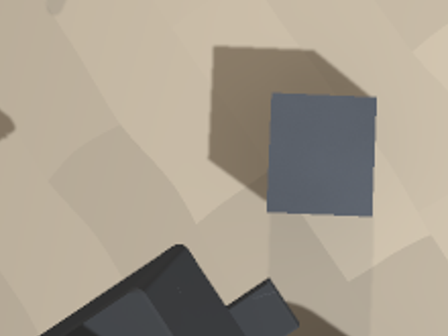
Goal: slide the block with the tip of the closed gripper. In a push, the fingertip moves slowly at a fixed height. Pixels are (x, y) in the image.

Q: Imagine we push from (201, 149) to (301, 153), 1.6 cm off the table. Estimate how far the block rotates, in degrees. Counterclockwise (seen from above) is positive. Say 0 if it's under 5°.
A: 0
